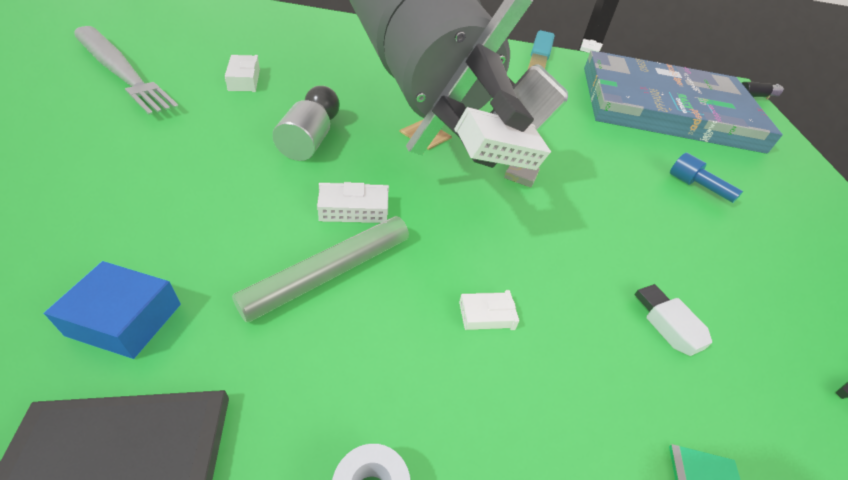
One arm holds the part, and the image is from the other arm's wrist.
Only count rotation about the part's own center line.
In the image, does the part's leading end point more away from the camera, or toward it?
Toward
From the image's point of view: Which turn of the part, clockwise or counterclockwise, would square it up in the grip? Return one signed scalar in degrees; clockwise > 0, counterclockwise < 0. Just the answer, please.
8.9
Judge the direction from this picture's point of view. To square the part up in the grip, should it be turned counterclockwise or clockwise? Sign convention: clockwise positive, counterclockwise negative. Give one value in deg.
8.9
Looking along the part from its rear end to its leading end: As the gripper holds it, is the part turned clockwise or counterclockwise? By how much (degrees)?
Clockwise, 8.9°
